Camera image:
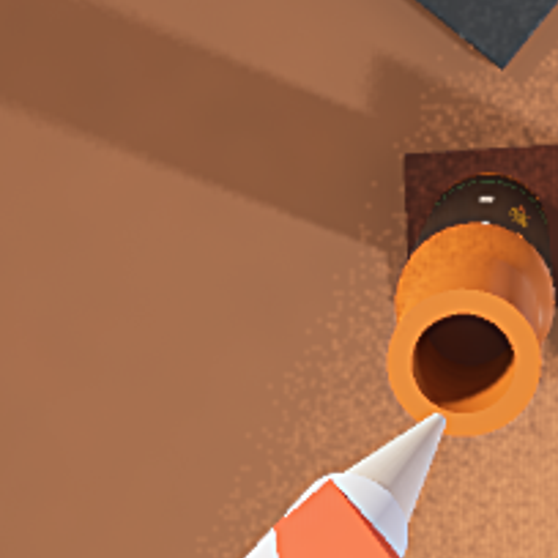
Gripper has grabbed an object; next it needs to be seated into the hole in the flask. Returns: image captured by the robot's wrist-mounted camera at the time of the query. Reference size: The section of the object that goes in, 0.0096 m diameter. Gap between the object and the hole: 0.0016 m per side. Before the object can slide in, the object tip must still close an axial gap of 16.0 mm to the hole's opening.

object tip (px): (437, 421)
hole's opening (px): (463, 363)
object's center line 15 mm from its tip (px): (392, 476)
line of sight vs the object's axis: 30.1°
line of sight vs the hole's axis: 14.1°
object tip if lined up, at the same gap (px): (456, 397)
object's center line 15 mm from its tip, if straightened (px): (429, 461)
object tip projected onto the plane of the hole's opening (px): (445, 385)

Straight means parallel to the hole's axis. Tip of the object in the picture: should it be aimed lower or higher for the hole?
lower

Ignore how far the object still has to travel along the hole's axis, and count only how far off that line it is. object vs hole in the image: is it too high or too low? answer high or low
low

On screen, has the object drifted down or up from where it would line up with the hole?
Down

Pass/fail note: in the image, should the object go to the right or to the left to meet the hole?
To the right

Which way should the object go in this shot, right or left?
It should go right.

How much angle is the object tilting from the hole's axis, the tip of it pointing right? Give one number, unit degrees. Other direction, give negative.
+14.5

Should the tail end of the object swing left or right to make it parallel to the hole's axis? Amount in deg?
14.5° right
